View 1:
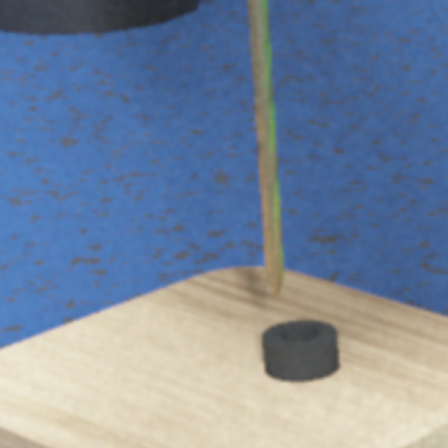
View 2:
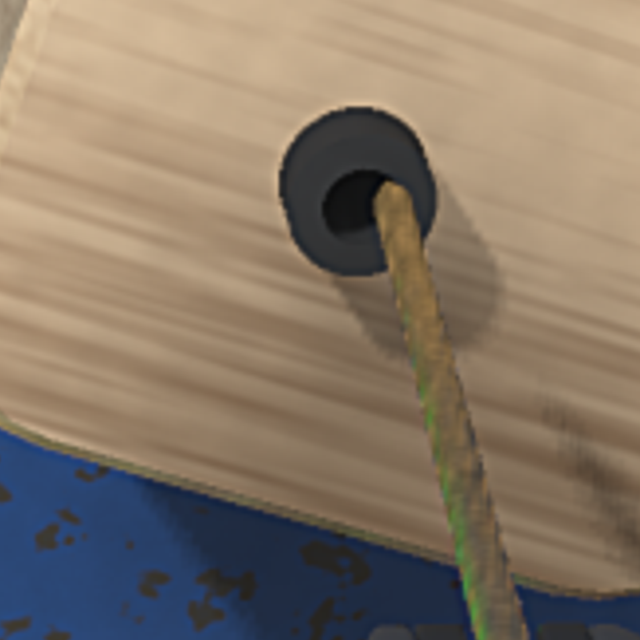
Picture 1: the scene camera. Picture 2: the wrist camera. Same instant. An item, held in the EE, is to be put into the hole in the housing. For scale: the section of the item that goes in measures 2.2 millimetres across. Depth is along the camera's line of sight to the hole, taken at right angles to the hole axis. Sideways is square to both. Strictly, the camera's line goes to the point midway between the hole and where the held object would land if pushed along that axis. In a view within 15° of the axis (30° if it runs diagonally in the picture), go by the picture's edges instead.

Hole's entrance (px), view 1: (299, 333)
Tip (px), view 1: (276, 298)
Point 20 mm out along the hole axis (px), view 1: (286, 175)
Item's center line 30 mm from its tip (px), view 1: (260, 49)
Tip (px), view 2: (387, 184)
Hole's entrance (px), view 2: (362, 207)
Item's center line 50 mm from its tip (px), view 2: (487, 578)
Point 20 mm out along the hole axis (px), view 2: (408, 351)
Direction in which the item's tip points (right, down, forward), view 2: [0.04, -0.54, 0.84]
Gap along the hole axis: 6.2 mm
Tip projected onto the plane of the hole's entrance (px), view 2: (373, 144)
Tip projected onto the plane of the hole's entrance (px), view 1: (281, 345)

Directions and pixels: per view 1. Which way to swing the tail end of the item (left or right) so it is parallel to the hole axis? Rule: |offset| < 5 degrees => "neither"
neither

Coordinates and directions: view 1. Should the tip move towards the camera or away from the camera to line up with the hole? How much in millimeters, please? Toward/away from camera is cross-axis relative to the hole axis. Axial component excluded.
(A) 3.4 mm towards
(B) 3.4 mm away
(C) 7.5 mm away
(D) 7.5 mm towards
B

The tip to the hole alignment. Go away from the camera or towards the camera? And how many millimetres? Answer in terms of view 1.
Away, 3.4 mm

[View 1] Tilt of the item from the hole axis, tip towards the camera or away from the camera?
Away

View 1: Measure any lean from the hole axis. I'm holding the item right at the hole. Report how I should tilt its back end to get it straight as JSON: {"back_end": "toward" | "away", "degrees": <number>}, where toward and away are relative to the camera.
{"back_end": "away", "degrees": 4}

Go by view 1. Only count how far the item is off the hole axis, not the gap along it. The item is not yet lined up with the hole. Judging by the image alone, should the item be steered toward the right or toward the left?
Toward the right

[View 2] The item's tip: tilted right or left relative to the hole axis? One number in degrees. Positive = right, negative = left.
2

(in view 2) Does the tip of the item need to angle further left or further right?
Further left
